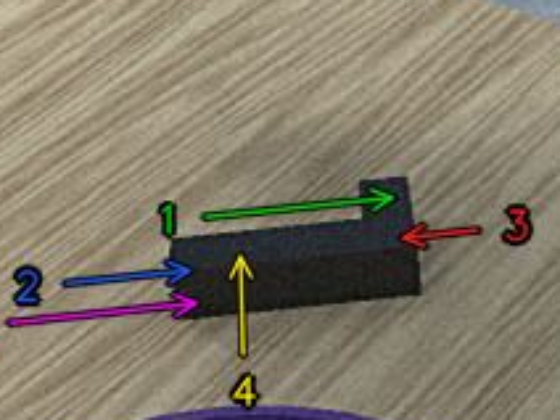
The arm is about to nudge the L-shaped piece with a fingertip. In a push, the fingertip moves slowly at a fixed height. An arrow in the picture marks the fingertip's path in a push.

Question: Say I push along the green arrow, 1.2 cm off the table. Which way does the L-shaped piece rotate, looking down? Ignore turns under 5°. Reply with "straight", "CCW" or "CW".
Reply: CW
